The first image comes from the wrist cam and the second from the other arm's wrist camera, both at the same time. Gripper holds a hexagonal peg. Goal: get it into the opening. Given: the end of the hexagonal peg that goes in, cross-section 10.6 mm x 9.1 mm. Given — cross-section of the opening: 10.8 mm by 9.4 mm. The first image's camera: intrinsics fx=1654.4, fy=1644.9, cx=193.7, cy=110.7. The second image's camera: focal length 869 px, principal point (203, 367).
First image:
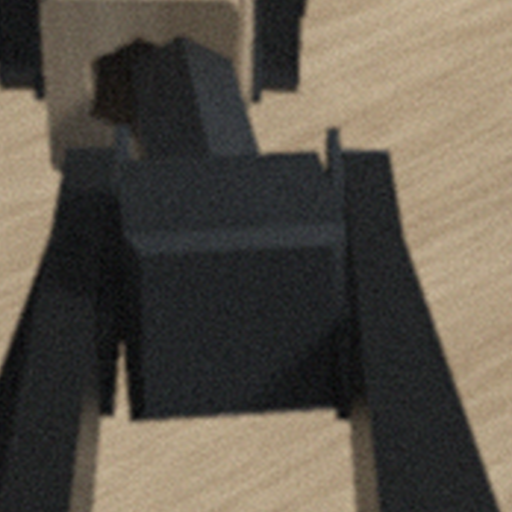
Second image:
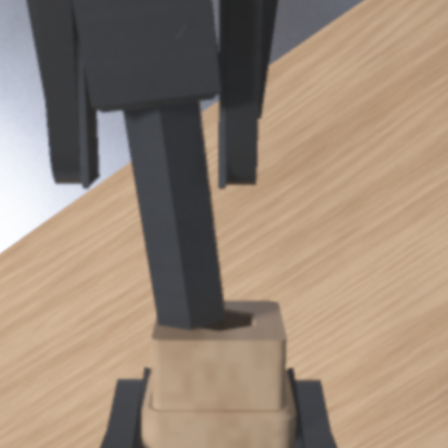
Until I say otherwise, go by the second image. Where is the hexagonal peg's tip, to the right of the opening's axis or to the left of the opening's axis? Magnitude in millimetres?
left, 3.8 mm
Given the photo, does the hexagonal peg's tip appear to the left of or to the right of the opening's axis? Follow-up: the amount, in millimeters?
left, 3.8 mm
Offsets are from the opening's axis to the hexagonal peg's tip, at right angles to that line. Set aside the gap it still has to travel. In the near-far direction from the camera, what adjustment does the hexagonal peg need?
Move it farther from the camera.
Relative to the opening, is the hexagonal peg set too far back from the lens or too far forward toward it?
Too far forward toward the lens, 0.9 mm.
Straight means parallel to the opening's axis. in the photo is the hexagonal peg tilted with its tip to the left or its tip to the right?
right
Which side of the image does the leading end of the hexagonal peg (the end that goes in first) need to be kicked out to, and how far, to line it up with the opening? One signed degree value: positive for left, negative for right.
7°
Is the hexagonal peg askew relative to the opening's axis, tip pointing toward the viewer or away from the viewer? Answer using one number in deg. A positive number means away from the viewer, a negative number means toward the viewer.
+10
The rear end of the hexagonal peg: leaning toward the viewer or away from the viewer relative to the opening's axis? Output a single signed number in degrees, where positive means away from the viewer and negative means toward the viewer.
-10
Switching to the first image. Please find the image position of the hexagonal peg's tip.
(181, 88)
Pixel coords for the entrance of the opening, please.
(141, 89)
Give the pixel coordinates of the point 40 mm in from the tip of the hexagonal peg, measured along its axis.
(231, 308)
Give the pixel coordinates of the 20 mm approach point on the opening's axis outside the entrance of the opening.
(129, 219)
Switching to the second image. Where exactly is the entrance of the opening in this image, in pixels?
(219, 319)
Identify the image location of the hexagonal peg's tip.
(191, 313)
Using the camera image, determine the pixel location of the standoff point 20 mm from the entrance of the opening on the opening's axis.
(219, 172)
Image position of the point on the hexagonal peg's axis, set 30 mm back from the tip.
(160, 90)
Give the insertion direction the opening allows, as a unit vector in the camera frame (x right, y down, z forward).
[0.00, 0.94, 0.34]
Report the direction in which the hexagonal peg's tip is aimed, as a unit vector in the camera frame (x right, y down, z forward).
[0.12, 0.86, 0.49]
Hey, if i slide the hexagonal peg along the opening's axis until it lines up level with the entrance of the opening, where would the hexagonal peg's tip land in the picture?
(191, 321)
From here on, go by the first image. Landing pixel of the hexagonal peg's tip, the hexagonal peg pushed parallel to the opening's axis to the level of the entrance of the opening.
(181, 81)
